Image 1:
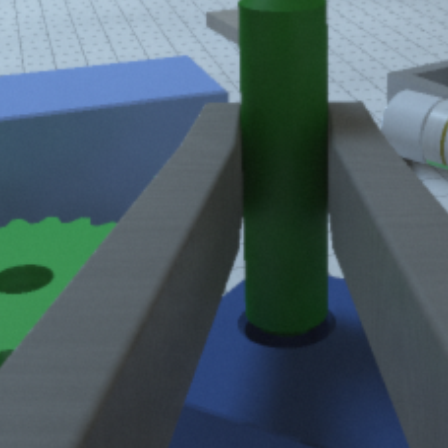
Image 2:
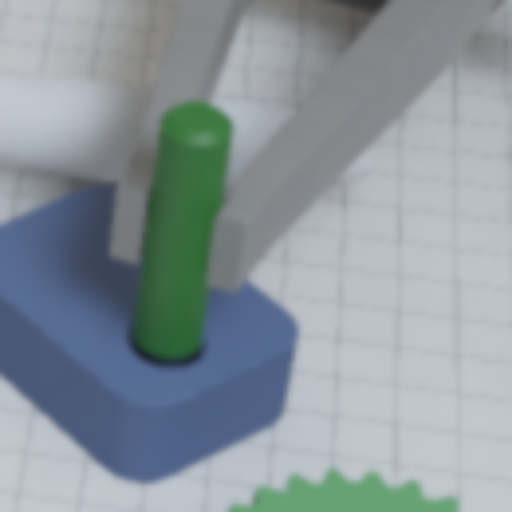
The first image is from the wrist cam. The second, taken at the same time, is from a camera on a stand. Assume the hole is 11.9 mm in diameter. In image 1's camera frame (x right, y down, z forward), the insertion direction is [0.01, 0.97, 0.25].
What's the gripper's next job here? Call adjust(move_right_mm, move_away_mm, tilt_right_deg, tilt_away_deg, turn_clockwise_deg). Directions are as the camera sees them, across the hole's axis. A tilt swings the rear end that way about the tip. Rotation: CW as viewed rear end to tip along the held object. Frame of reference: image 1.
adjust(0.0, -0.1, 0, 0, 0)
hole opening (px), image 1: (286, 322)
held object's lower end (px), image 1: (286, 320)
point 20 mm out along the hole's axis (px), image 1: (284, 188)
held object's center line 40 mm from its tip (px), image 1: (283, 44)
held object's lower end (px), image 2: (167, 341)
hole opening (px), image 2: (167, 341)
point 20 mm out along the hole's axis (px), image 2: (180, 250)
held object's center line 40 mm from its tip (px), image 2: (193, 153)
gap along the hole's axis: 0.02 cm
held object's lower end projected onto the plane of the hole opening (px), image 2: (166, 342)
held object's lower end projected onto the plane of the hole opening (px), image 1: (286, 321)
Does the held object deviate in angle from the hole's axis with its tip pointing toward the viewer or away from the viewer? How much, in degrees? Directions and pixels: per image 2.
0°
